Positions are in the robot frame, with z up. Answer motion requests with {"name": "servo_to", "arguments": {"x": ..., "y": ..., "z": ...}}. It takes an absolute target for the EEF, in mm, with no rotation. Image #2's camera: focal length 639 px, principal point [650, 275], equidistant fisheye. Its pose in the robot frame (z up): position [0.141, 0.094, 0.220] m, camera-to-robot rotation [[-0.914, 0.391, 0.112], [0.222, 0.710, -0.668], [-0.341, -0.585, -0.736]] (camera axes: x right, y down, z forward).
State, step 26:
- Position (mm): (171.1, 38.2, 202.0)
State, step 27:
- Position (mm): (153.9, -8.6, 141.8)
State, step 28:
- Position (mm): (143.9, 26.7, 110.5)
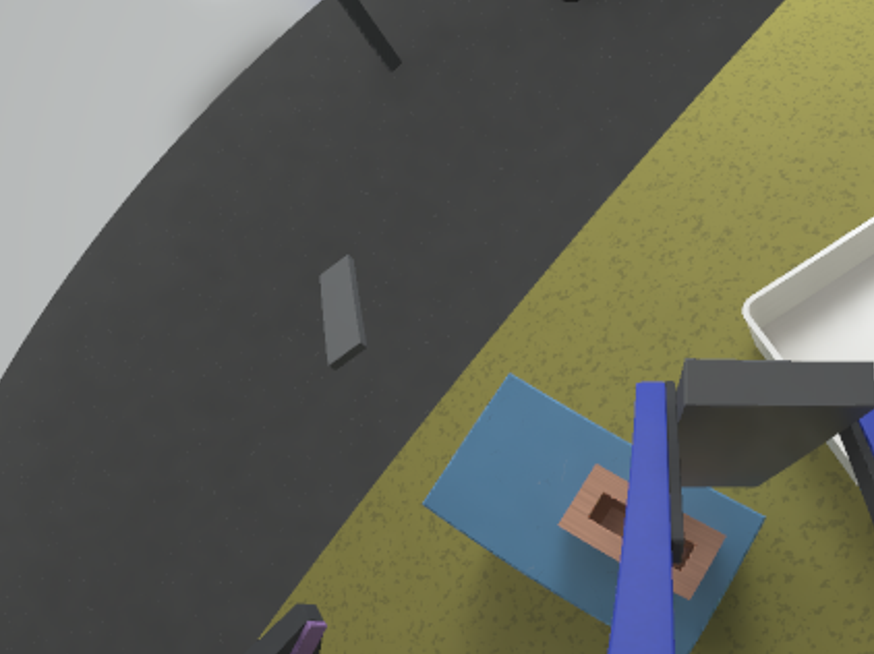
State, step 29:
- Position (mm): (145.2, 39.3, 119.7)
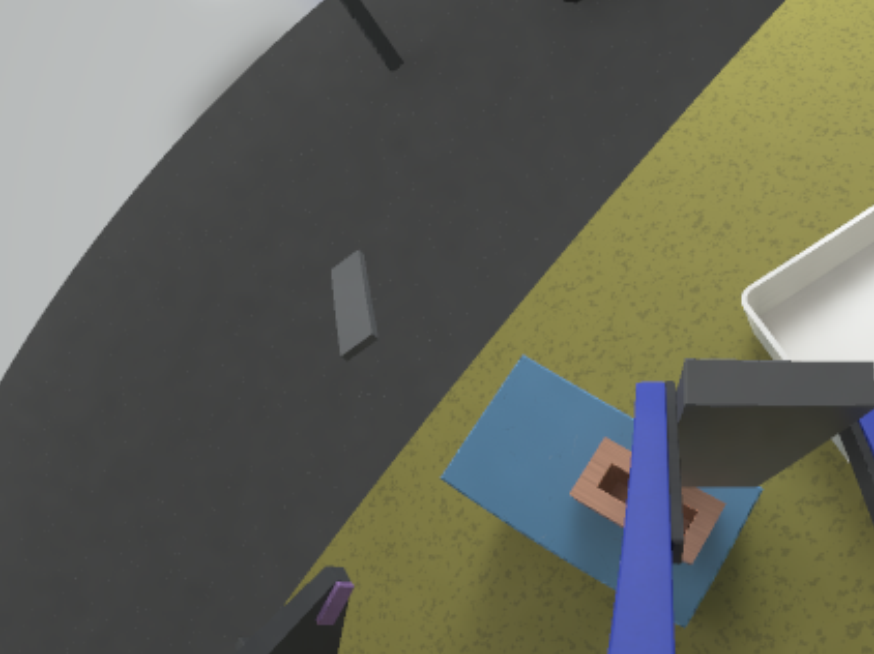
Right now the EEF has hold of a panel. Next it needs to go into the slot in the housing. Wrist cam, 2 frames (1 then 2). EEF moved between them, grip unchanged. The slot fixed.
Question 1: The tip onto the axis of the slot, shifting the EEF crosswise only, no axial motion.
{"name": "servo_to", "arguments": {"x": 162.4, "y": 40.7, "z": 124.4}}
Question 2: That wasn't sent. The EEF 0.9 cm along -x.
{"name": "servo_to", "arguments": {"x": 136.2, "y": 39.3, "z": 119.7}}
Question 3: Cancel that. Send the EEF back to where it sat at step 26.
{"name": "servo_to", "arguments": {"x": 171.1, "y": 38.2, "z": 202.0}}
